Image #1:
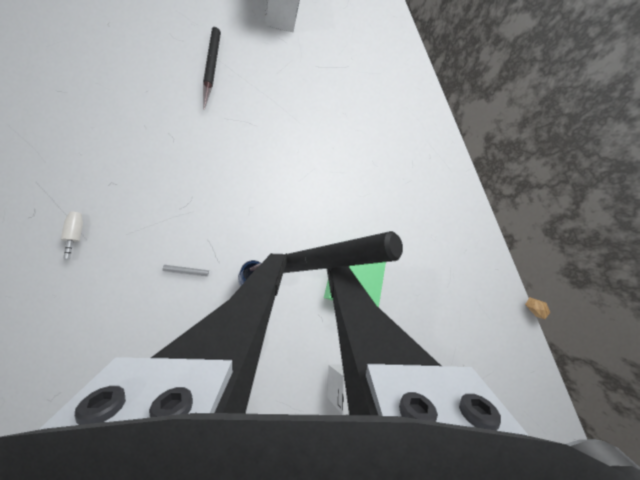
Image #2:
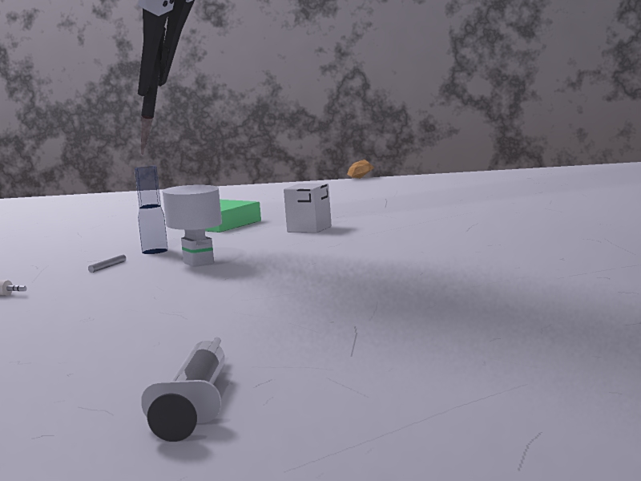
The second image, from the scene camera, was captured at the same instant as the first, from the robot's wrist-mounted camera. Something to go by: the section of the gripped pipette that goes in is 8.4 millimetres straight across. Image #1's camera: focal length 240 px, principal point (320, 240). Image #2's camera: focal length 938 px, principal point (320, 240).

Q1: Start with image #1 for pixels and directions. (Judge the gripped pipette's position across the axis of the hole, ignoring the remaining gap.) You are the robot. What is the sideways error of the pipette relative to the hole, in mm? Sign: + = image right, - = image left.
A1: -1.4 mm
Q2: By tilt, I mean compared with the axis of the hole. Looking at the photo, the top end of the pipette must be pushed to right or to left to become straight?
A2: left
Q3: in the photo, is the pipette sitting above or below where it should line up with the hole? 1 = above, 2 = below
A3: 1
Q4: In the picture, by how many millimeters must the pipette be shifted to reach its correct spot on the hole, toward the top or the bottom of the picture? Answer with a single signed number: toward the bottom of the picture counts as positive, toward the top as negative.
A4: +1.0 mm
